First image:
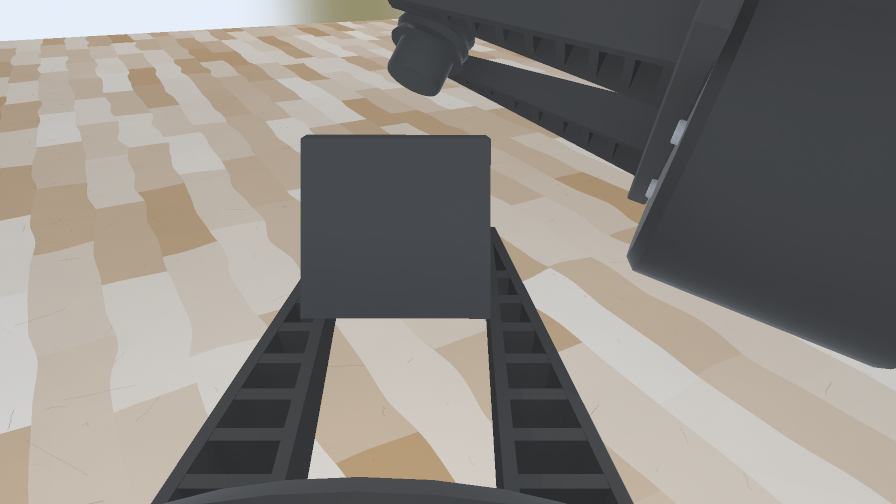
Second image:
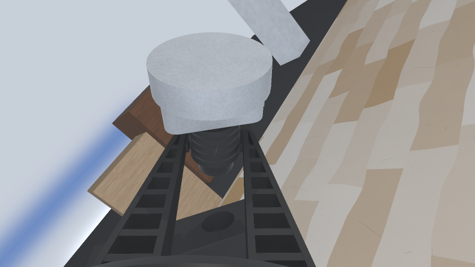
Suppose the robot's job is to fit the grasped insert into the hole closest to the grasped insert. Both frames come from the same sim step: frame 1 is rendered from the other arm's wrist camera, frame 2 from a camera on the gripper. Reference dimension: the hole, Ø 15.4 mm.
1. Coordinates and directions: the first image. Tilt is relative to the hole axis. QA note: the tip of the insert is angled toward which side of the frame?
Left

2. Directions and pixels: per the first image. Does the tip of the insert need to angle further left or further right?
Further right

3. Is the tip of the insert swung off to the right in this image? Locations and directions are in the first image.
No.

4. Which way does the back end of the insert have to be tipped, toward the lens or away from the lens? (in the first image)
Toward the lens

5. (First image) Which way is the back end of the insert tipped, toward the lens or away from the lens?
Away from the lens

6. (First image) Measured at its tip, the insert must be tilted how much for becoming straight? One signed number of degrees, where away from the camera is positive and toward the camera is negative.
+7°

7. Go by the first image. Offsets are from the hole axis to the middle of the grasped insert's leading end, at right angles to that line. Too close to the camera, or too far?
Too far.

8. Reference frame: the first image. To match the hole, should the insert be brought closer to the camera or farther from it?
Closer
